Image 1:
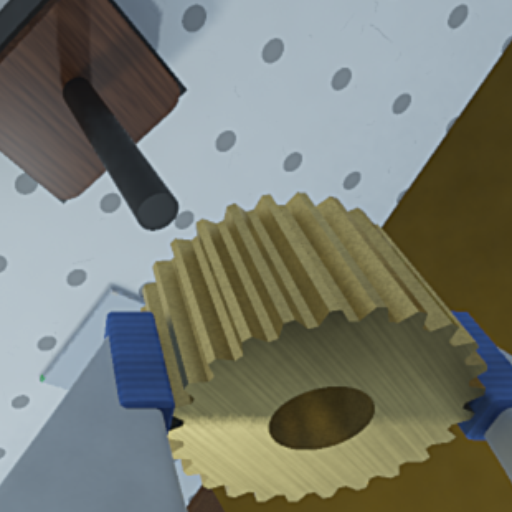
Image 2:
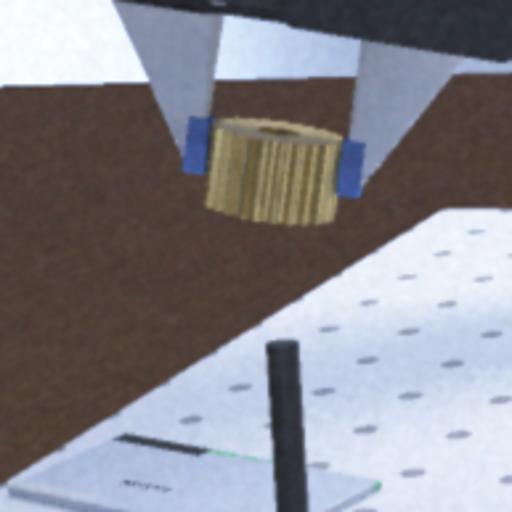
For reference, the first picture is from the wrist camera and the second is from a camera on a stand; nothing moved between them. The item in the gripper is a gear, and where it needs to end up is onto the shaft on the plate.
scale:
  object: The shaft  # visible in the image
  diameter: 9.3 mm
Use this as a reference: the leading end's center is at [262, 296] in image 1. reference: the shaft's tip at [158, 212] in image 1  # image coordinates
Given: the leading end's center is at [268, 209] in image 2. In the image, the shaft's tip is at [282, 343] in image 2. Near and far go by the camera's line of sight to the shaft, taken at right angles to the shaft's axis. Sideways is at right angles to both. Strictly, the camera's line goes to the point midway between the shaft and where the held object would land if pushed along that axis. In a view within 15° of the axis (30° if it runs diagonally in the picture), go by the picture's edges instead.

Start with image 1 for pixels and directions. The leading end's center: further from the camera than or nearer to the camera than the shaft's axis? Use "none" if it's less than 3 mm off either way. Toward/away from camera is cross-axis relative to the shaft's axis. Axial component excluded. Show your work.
Image 1: leading end at [262, 296], shaft at [158, 212]
Image 2: leading end at [268, 209], shaft at [282, 343]
Let g be the gap along the axis, d the offset away from image 1's camera, and s the offset to the right in image 1
s ≈ 6.0 mm
In image 1 it looks 18.4 mm out along the axis: 0.64 g + 0.77 d - 0.03 s = 18.4
In image 2 it looks 35.5 mm out along the axis: 0.97 g + 0.21 d - 0.11 s = 35.5
Solving: g = 39.1 mm, d = -8.4 mm
Answer: Nearer

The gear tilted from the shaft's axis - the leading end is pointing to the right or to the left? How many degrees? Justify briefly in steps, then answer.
Leading end at [262, 296]
20 mm back along its center line: [316, 411]
If it were straight, that would be at [348, 407]
The difference has a component of 28.2 px to the left
At about 8.82 px/mm, that's 28.2 / 8.82 = 3.2 mm
Its rear end leans asin(3.2 / 20) = 9° that way, so its leading end points to the right
Answer: 9° right

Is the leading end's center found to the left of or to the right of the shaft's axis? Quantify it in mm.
6.0 mm right
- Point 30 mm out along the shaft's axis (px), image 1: [222, 308]
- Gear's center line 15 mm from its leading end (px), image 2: [275, 154]
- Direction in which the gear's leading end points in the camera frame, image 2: [-0.13, 0.98, 0.12]
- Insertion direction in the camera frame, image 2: [0.06, 0.99, 0.11]
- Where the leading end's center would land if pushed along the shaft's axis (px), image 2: [277, 352]
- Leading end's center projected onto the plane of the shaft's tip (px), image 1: [164, 168]
